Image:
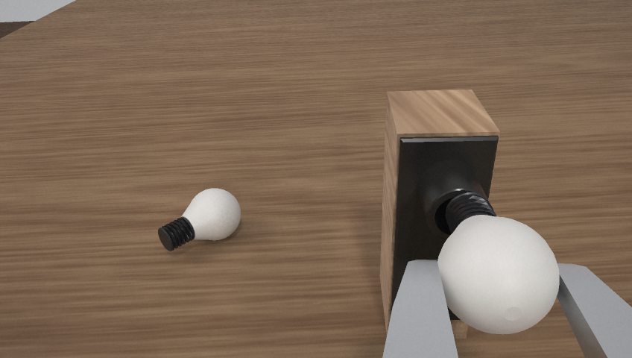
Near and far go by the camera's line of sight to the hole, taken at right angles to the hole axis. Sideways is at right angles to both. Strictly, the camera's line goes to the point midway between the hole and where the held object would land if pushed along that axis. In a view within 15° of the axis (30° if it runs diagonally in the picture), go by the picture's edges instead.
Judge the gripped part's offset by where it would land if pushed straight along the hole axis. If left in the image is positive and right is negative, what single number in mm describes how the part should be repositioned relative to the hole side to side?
+3 mm

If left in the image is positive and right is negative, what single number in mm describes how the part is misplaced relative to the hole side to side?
-3 mm

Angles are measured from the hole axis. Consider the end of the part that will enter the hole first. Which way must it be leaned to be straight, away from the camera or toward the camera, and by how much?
Toward the camera, 3°

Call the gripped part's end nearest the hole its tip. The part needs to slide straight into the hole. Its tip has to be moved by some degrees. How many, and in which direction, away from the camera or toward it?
3 degrees, toward the camera.

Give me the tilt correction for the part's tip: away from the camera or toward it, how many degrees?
Toward the camera, 3°

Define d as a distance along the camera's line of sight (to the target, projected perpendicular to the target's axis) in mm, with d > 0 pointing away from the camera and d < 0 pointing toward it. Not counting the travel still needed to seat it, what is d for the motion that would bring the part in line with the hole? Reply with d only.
1

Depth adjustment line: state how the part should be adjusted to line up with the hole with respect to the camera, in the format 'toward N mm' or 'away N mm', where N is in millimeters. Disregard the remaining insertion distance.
away 1 mm
